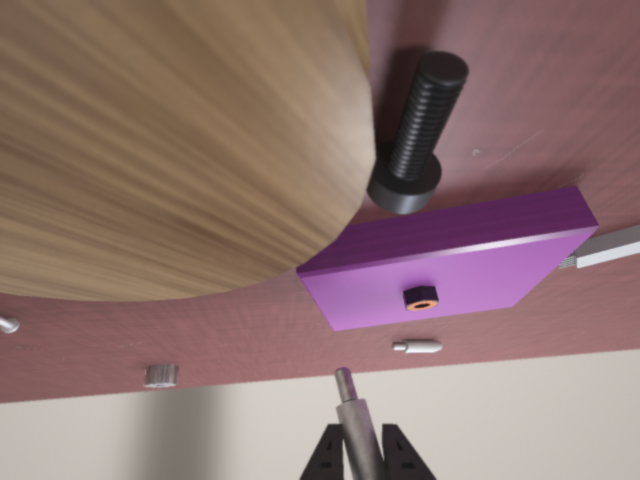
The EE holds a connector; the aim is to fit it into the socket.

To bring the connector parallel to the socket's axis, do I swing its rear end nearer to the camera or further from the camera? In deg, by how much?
Further, 7 degrees
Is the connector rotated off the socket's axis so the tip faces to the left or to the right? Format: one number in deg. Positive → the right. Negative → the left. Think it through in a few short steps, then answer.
Tip at [341, 369]
30 mm back along its center line: [369, 475]
If it were straight, that would be at [354, 477]
The difference has a component of 17.3 px to the right
At about 3.46 px/mm, that's 17.3 / 3.46 = 5.0 mm
Its rear end leans asin(5.0 / 30) = 10° that way, so its tip points to the left
So: -10
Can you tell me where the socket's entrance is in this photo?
[422, 305]
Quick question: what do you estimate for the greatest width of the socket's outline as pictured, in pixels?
17 px
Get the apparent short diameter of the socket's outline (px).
4 px
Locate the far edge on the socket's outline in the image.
[421, 308]
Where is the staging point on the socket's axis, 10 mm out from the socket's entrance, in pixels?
[428, 334]
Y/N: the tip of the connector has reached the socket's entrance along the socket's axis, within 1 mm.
No
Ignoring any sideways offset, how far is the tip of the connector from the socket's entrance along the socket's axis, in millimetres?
17.9 mm
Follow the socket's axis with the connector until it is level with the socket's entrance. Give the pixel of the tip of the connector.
[335, 316]
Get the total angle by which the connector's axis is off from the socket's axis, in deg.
12 degrees
